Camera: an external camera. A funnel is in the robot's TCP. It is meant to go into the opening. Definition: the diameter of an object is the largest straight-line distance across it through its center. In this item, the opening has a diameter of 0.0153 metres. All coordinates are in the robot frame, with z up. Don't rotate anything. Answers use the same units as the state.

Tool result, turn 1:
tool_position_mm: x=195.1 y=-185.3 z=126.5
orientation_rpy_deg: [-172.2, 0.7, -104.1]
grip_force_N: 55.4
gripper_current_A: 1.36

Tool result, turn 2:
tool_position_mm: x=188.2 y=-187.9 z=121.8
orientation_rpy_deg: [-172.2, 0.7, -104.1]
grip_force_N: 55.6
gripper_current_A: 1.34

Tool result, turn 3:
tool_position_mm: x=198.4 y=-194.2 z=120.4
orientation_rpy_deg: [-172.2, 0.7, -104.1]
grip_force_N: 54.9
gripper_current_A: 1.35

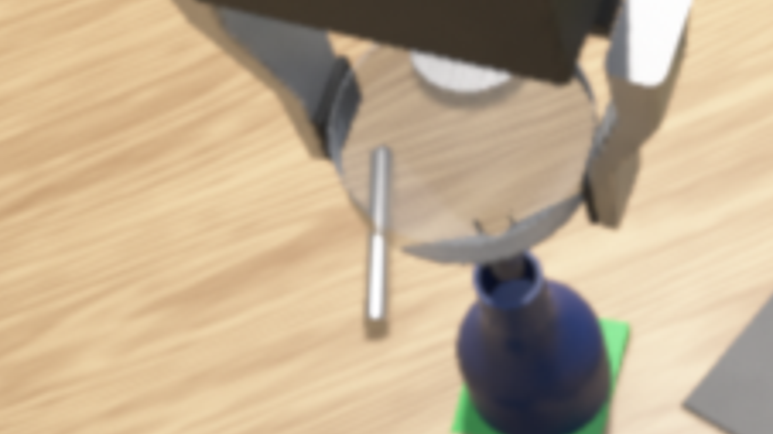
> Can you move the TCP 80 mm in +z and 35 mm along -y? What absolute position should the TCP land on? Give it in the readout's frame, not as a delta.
x=198.4 y=-229.2 z=200.4
